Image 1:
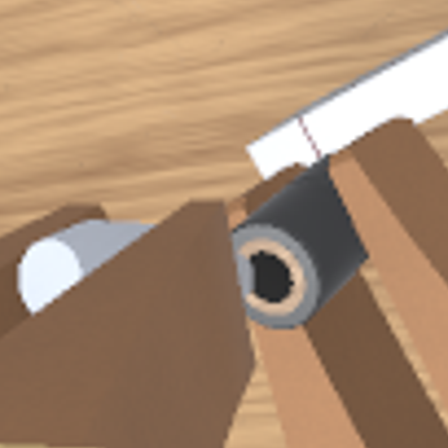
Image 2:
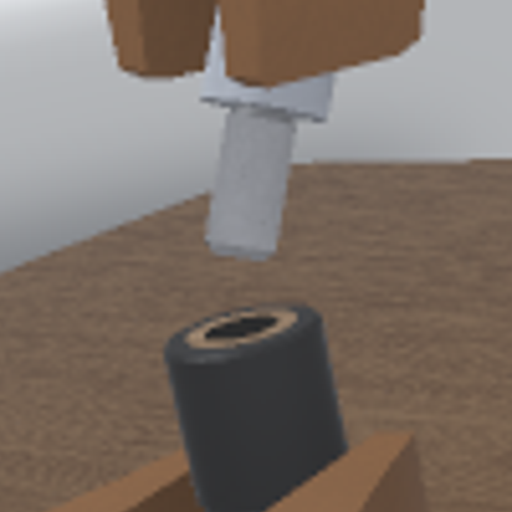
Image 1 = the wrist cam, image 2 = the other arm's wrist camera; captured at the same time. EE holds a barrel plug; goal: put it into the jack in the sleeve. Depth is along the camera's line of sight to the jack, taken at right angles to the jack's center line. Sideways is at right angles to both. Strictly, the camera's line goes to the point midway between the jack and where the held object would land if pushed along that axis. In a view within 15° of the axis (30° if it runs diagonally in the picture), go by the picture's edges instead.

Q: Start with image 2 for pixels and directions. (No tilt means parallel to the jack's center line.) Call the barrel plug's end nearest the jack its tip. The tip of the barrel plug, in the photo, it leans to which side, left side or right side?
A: left

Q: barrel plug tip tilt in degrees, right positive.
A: -20

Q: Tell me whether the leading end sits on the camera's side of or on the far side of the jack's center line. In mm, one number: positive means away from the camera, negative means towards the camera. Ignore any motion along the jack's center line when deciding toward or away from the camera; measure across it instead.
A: +2.3

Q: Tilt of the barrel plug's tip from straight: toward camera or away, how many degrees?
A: Toward, 12°

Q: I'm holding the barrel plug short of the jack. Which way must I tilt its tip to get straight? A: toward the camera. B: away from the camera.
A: B
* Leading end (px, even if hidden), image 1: (233, 277)
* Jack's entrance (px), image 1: (268, 277)
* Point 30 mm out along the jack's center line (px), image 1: (126, 413)
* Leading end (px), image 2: (238, 257)
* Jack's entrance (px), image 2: (241, 328)
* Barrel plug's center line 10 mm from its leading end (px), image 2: (261, 123)
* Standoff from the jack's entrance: 4.7 mm
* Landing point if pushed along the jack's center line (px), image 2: (250, 318)
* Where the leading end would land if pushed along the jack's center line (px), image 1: (253, 259)
